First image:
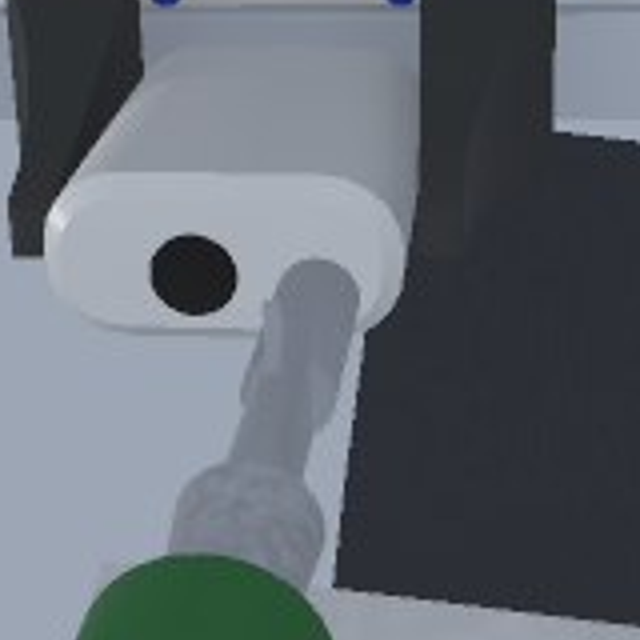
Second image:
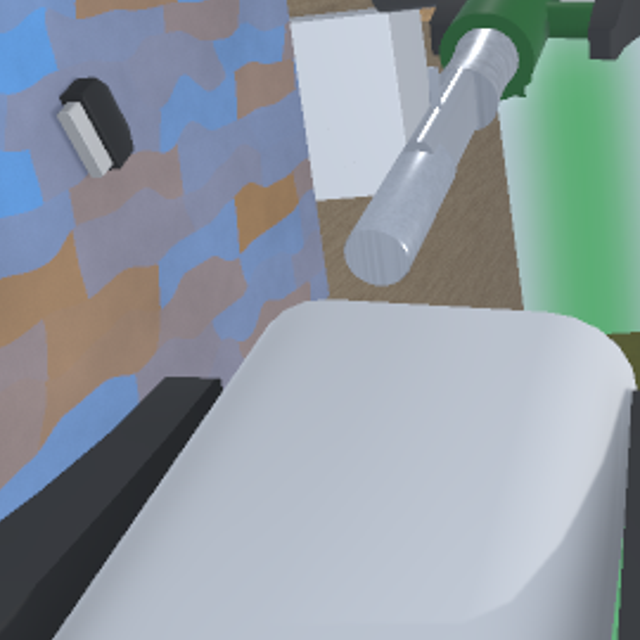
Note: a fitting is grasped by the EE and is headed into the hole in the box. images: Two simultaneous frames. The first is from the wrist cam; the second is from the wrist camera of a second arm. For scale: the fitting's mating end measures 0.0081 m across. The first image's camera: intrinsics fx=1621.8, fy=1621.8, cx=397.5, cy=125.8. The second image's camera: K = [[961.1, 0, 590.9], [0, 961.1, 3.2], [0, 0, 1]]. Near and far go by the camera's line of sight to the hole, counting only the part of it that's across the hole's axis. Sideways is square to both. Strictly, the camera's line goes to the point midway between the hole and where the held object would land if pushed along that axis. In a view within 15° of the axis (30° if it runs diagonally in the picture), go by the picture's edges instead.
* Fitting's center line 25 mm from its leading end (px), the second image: [435, 151]
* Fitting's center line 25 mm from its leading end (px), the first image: [281, 420]
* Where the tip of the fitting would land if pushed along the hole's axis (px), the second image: [331, 335]
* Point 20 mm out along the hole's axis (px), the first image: [152, 365]
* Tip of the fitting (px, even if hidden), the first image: [318, 295]
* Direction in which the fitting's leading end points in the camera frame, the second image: [-0.12, 0.36, -0.93]
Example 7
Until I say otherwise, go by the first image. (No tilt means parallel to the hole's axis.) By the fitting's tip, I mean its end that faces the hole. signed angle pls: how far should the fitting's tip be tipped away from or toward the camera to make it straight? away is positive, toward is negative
-2°
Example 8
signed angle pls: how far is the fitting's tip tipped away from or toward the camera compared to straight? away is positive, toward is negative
+2°
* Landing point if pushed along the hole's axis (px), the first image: [334, 237]
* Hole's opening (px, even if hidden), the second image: [477, 382]
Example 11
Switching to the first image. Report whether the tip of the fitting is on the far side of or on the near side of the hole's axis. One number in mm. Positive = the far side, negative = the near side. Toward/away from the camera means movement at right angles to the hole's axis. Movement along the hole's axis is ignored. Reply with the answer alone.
-9.7
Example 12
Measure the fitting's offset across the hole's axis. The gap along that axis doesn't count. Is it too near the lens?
Yes
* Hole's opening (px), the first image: [193, 275]
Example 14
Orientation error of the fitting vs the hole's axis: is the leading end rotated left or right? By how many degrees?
1 degree right
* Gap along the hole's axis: 13.9 mm
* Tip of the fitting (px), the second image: [376, 258]
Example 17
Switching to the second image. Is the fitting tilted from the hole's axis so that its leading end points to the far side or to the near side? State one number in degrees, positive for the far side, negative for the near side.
2
